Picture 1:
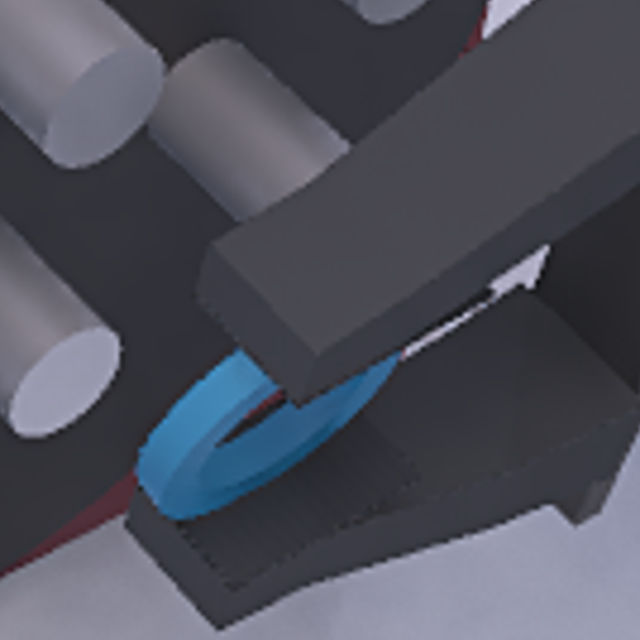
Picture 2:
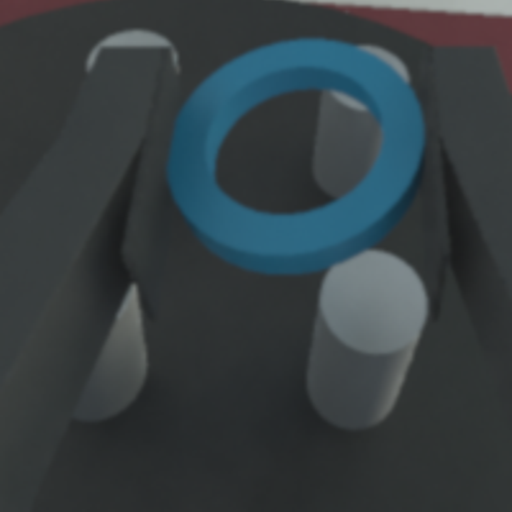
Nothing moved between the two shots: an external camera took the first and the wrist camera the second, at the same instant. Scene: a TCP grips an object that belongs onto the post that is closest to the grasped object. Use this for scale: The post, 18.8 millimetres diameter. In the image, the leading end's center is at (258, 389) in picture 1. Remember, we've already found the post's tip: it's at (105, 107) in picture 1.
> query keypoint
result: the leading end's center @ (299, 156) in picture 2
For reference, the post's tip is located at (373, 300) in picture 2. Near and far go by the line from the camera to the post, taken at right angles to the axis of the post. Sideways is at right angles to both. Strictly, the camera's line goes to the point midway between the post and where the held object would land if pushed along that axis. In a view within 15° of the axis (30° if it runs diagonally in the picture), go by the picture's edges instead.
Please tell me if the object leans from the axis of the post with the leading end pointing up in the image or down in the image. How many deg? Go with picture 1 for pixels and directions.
up, 7°
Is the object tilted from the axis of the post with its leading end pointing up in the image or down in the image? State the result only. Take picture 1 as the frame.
up
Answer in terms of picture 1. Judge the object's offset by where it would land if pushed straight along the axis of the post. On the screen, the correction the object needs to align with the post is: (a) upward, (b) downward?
(a) upward
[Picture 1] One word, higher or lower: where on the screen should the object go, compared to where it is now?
higher
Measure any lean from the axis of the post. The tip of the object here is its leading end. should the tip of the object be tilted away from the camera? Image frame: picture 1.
yes
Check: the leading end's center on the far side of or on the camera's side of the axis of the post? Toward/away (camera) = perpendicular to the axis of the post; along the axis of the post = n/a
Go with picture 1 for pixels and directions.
far side
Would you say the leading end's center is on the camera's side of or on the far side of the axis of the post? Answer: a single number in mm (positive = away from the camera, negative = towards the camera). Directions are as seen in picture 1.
10.9
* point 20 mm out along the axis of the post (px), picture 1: (205, 203)
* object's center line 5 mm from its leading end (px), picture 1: (282, 420)
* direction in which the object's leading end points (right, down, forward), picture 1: [-0.55, -0.75, 0.37]
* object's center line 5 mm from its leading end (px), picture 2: (294, 136)
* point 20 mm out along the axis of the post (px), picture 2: (389, 241)
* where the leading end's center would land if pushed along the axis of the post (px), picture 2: (286, 279)
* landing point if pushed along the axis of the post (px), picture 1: (73, 204)
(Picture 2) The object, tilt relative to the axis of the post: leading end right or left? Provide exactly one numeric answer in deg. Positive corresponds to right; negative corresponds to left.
13
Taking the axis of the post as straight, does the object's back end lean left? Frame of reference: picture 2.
yes
